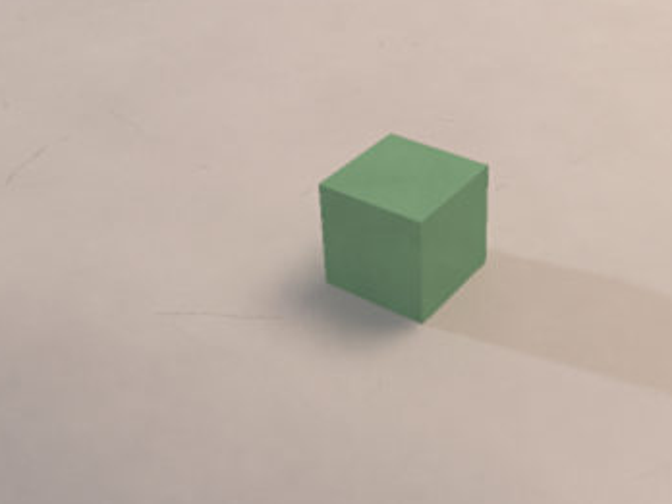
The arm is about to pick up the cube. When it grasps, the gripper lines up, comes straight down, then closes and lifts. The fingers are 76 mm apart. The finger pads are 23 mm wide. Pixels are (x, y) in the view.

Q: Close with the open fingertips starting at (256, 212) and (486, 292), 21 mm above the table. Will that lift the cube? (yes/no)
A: yes
